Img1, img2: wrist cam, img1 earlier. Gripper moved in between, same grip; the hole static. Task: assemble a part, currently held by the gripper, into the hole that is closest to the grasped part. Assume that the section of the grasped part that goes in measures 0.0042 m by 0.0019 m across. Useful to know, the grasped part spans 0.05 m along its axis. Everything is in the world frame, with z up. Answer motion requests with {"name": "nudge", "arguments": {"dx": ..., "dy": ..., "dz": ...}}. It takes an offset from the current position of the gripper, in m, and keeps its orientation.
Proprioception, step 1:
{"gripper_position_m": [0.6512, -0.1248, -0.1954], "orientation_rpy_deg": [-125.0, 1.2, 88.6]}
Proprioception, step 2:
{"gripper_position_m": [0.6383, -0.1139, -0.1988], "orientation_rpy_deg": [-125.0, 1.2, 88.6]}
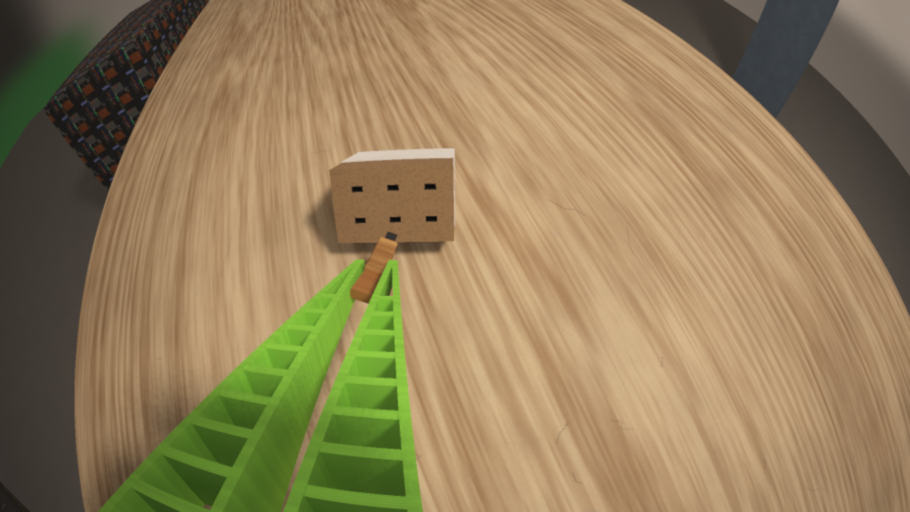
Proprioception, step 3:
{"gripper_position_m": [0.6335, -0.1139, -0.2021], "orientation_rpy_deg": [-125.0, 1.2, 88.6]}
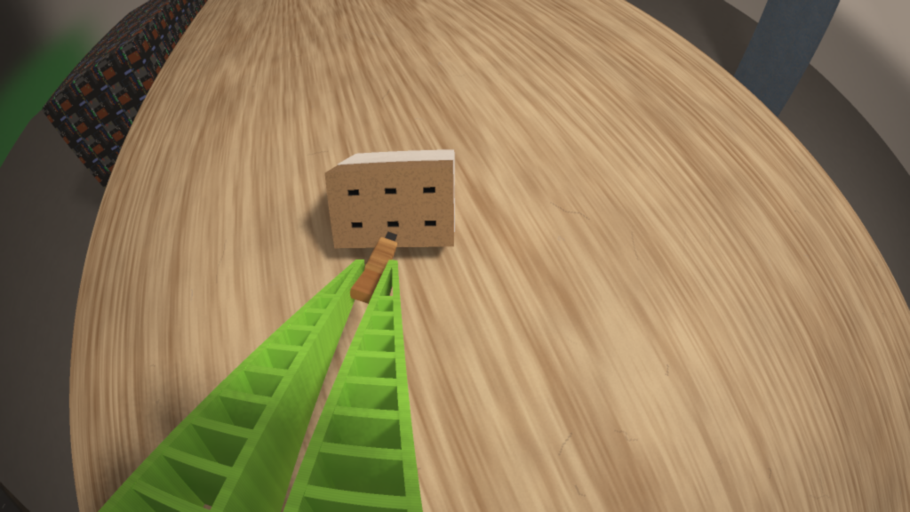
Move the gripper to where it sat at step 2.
{"name": "nudge", "arguments": {"dx": 0.0048, "dy": 0.0000, "dz": 0.0033}}
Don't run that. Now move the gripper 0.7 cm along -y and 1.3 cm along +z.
{"name": "nudge", "arguments": {"dx": 0.0000, "dy": -0.0070, "dz": 0.0130}}
